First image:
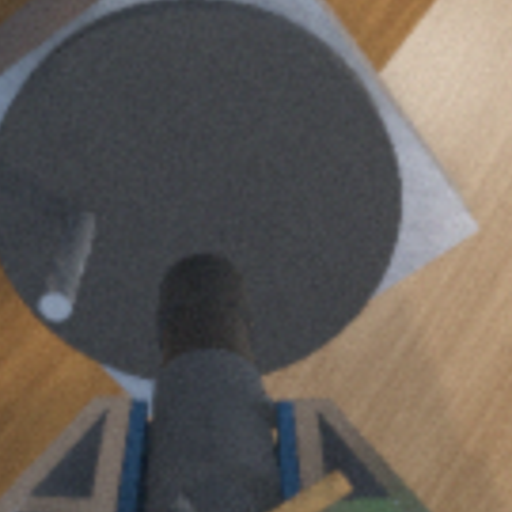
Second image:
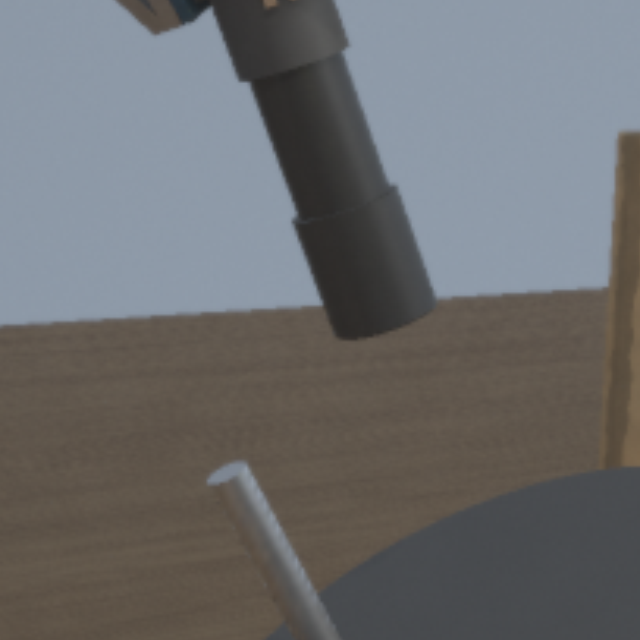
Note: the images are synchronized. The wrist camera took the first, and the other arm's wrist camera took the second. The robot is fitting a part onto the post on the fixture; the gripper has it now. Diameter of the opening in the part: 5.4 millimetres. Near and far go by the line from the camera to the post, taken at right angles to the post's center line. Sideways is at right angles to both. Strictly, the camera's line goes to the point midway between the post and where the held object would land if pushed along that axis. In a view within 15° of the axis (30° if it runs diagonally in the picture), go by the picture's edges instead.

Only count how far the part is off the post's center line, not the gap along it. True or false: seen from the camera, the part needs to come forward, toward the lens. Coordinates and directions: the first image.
False
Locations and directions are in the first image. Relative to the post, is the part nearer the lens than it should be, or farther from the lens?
Nearer
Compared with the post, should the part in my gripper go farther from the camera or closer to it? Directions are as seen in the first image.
It should go farther from the camera.
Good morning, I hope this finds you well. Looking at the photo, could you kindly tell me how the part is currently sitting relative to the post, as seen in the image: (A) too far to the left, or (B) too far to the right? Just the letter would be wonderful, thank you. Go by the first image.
B
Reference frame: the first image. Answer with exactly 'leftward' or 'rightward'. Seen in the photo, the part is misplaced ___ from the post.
rightward
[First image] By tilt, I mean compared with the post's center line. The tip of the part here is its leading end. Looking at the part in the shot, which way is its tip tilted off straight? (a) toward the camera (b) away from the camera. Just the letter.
b
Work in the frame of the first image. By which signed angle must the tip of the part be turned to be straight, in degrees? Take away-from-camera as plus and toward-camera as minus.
-8°
